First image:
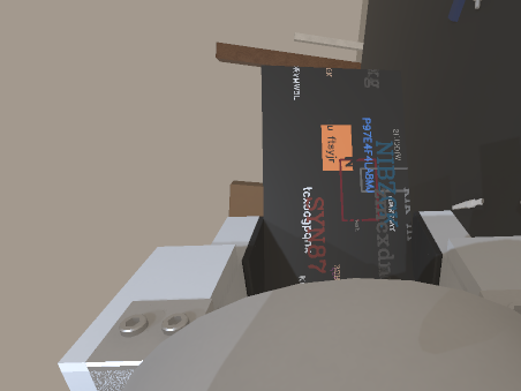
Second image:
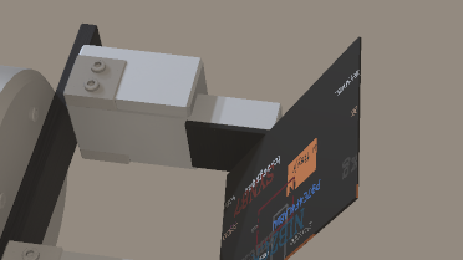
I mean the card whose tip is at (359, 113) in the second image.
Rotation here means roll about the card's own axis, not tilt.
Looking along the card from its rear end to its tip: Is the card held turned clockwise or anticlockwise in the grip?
clockwise
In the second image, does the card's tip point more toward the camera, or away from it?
toward
